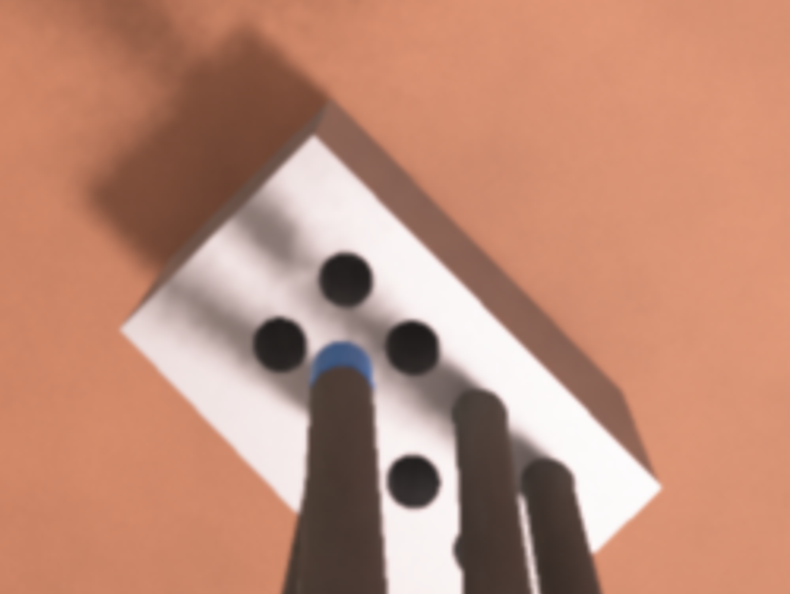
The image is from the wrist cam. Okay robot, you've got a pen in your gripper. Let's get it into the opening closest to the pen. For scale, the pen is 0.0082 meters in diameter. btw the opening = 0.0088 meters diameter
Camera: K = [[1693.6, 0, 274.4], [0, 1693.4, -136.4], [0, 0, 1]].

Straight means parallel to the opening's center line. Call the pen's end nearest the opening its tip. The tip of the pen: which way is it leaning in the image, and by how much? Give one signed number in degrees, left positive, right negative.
3°

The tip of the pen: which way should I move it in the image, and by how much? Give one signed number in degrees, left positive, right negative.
-3°

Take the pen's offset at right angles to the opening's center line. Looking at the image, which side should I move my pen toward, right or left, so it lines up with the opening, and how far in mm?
Left, 1.2 mm

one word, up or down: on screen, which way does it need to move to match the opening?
up

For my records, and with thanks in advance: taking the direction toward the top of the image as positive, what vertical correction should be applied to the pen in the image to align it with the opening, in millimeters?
+3.7 mm

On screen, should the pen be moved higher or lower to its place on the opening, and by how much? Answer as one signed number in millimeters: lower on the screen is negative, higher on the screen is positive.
+3.7 mm
